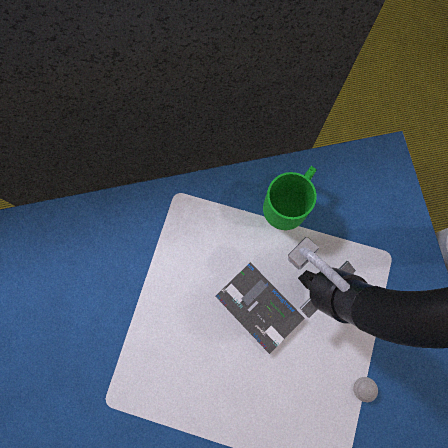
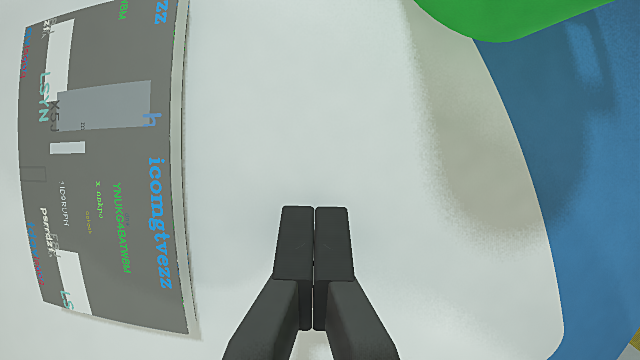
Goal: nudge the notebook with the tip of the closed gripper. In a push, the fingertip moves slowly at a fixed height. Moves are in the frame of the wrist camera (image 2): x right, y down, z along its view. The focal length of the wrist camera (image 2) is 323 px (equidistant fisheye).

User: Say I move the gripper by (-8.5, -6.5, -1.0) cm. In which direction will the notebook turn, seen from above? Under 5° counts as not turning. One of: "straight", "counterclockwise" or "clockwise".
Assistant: counterclockwise

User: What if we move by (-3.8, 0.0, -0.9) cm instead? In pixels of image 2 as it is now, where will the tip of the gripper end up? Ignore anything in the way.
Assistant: (202, 237)
